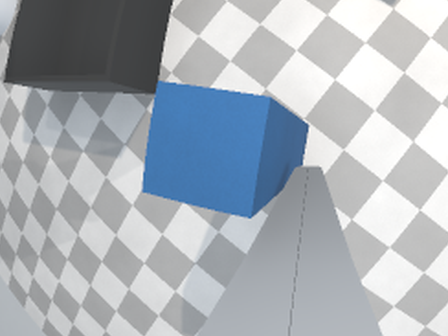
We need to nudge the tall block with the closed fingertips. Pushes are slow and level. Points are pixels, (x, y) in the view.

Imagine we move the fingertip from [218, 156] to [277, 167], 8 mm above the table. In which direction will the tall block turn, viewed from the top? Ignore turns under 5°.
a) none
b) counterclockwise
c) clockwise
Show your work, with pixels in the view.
In the view, it goes mostly right.
The center of mass is at [256, 145]. Projected to the push's height, it's at [278, 144].
The push's line passes below the center of mass.
Pushing right, below the center of mass, turns it counterclockwise.
Answer: b
